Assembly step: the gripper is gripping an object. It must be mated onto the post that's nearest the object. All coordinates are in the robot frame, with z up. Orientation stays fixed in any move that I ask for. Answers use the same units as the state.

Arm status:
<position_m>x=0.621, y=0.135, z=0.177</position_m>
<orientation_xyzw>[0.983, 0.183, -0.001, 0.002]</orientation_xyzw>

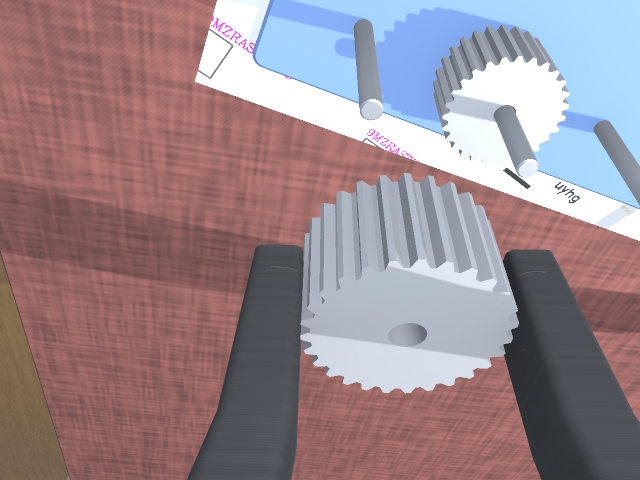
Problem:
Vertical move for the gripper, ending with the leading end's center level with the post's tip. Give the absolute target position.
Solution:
x=0.621, y=0.135, z=0.142
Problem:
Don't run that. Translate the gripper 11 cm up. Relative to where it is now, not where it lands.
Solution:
x=0.000, y=0.000, z=0.110
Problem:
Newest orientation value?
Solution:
[0.983, 0.183, -0.001, 0.002]
